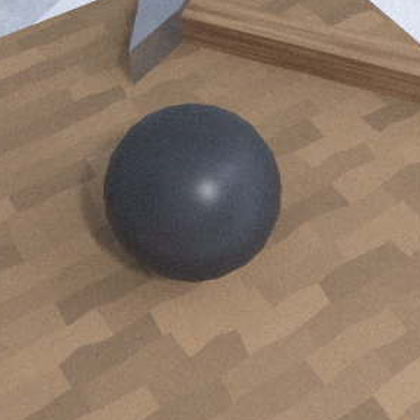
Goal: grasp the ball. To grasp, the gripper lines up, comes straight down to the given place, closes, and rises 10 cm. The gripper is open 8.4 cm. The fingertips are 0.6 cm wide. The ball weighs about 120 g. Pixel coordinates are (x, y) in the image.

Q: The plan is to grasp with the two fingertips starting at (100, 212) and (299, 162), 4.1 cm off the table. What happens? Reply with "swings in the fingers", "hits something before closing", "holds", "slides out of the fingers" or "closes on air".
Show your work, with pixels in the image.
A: Way in: clear.
The fingers overlap it by 3.1 cm from their tips.
Width at the pads: 7.1 cm
Once gripped, the pads press on it about 10° from head-on.
Weight: about 120 g
Center of mass: (192, 193), 0.1 cm horizontally from the middle of where it's gripped
The pads can hold that.
Answer: holds
